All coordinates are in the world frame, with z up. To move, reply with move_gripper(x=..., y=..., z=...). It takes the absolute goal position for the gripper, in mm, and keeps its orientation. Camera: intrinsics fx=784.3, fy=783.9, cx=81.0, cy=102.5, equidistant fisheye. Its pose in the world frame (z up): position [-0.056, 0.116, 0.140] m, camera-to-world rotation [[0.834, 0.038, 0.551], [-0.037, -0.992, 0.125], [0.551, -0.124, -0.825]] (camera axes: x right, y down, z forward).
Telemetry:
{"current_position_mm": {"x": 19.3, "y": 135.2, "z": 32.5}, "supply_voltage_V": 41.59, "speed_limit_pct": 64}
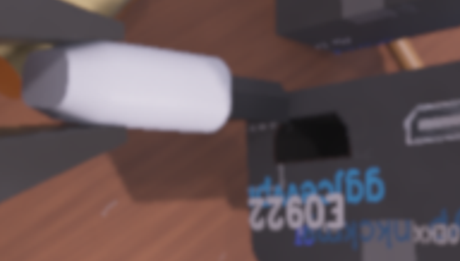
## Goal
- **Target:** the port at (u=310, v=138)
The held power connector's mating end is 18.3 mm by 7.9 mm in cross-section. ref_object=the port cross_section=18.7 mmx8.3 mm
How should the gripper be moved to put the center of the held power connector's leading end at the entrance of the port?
move_gripper(x=21.4, y=126.9, z=44.3)

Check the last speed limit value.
64%
